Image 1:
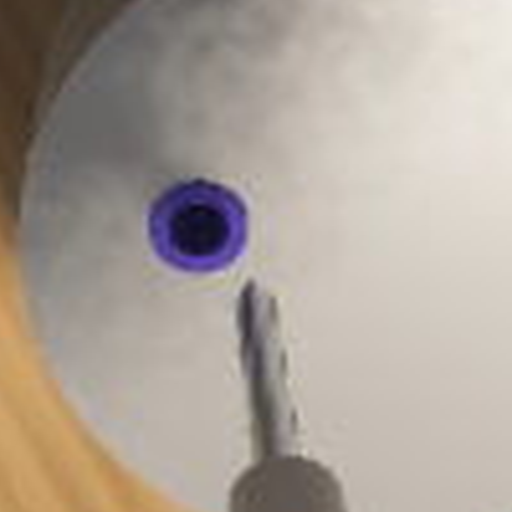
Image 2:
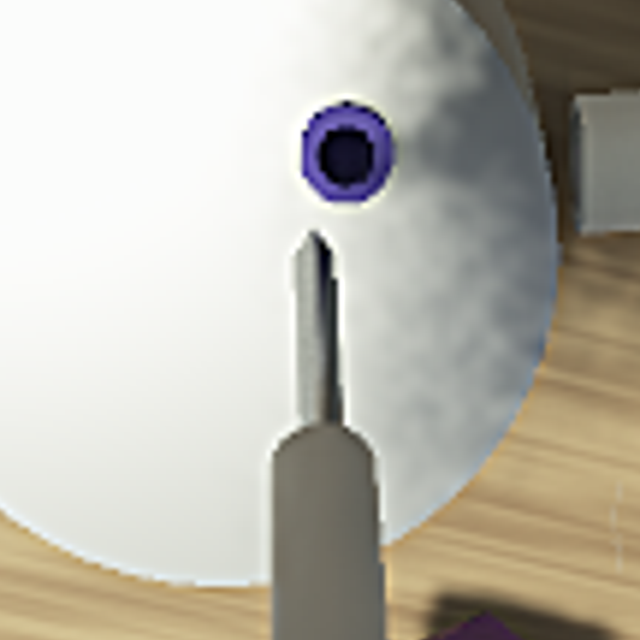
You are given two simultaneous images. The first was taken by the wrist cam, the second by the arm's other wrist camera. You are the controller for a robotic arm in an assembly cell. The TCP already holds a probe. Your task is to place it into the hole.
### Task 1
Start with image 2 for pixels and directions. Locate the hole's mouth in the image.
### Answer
(346, 157)
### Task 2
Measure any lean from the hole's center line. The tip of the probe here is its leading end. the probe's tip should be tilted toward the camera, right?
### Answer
no
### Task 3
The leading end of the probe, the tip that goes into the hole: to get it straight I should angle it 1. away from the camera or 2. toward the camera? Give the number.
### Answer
1
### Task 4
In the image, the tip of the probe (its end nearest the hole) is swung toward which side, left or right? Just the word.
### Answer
left
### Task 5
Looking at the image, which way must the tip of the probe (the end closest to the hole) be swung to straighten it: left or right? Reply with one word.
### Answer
right
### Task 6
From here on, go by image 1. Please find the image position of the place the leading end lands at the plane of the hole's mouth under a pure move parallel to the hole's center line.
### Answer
(249, 233)
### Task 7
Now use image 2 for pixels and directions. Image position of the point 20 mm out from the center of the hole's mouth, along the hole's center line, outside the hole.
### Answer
(346, 235)
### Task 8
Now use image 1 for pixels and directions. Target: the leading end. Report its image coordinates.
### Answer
(250, 281)
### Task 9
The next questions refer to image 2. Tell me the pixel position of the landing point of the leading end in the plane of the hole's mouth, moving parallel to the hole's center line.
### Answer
(314, 194)
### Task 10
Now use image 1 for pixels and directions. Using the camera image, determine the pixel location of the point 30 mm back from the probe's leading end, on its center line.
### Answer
(274, 435)
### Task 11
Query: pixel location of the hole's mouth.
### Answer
(198, 231)
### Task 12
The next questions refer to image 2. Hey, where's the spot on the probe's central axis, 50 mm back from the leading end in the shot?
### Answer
(325, 533)
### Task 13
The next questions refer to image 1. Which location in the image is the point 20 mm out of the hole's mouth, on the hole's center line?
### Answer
(196, 335)
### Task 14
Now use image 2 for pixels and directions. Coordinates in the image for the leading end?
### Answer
(313, 231)
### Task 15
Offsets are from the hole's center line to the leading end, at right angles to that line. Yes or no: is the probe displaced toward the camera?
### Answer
No
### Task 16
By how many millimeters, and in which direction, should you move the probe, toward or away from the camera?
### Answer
4 mm toward the camera
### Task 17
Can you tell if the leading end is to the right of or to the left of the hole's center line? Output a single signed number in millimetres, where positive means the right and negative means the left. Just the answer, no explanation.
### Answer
-3
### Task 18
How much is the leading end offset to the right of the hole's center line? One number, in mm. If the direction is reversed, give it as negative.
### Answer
-3
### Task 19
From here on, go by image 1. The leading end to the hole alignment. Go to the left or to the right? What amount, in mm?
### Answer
left, 5 mm
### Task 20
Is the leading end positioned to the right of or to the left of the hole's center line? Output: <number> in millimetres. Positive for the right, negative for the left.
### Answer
5
